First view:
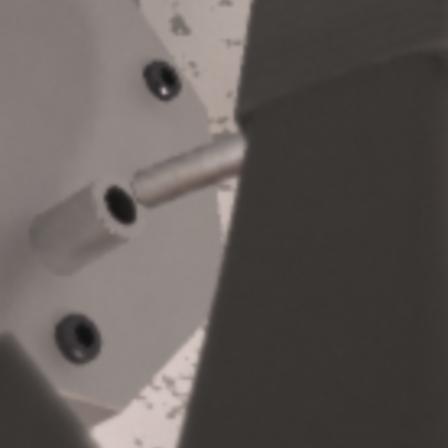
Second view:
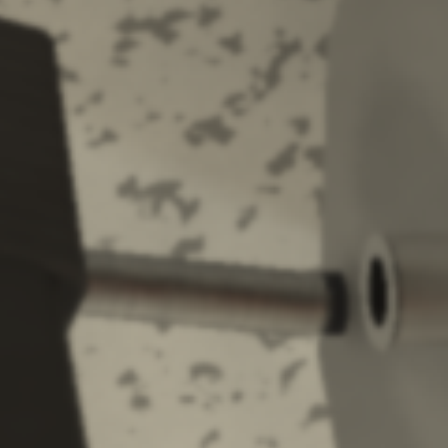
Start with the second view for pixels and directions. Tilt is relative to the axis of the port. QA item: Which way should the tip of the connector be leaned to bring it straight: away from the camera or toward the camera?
The tip should be leaned 6° toward the camera.

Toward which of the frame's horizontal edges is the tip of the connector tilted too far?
Toward the bottom edge

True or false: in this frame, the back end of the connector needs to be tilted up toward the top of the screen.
False

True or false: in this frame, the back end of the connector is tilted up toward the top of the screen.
True

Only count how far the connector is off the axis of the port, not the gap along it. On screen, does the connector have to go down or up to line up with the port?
Up

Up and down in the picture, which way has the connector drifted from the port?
Down

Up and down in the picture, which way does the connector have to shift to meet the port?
Up
